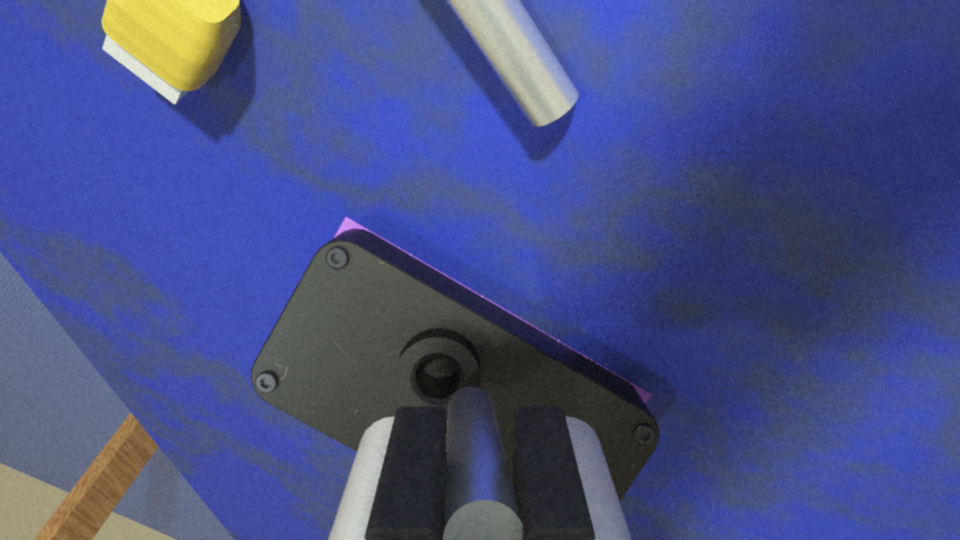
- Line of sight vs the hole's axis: 19 degrees
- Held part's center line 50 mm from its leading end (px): (477, 474)
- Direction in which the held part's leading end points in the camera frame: [-0.04, -0.03, 1.00]
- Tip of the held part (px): (470, 409)

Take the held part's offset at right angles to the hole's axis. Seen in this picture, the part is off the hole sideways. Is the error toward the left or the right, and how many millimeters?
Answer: Toward the right, 8.7 mm

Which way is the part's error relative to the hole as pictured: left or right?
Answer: Right

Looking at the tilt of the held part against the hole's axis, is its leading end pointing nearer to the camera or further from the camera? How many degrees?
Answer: Further, 9 degrees

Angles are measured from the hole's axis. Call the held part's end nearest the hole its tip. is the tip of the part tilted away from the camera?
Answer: yes
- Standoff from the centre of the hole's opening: 8.6 mm
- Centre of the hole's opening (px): (437, 379)

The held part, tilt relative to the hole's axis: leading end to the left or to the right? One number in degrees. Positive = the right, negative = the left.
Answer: -1

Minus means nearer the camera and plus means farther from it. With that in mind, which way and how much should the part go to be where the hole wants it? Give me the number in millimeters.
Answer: -3.9 mm

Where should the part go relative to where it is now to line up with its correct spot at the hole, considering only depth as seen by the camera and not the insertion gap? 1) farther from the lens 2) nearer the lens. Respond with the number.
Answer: 2
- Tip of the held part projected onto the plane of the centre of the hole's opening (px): (470, 396)
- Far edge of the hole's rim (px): (435, 400)
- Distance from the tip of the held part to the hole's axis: 9.5 mm
